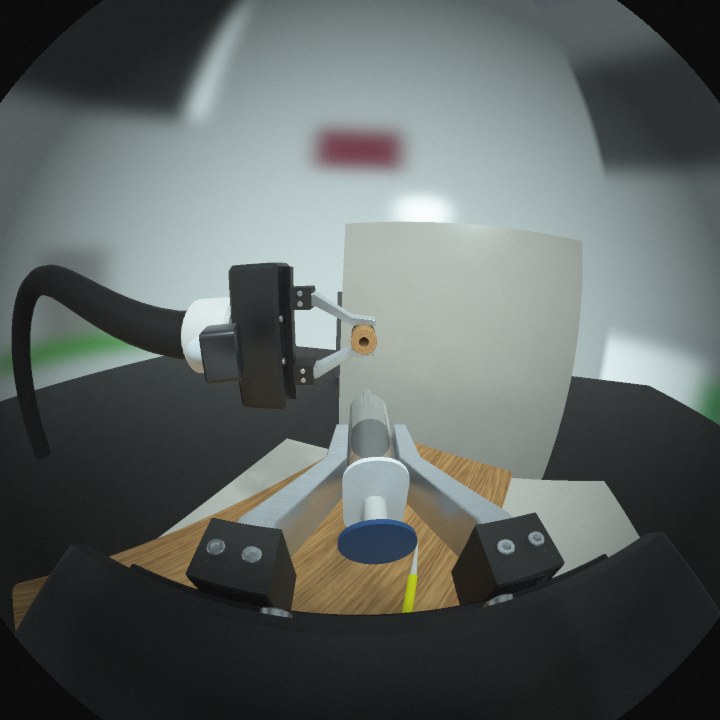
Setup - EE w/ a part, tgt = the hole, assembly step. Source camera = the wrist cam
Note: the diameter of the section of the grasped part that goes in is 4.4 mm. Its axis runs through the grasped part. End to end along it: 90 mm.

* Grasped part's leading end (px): (366, 391)
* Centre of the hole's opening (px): (363, 341)
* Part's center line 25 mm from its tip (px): (368, 416)
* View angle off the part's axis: 26 degrees
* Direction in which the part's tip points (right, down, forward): [-0.01, -0.32, 0.95]
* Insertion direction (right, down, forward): [-0.01, -0.32, 0.95]
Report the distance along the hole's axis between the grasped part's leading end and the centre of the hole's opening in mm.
Can't tell exactly at this size: probably 51 to 72 mm. A closer look would help.
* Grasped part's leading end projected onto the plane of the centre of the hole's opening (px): (363, 351)
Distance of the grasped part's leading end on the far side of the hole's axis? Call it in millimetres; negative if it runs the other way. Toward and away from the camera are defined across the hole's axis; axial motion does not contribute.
7.5
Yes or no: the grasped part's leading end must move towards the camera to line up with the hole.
Yes
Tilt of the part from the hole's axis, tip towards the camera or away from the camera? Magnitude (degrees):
0 degrees
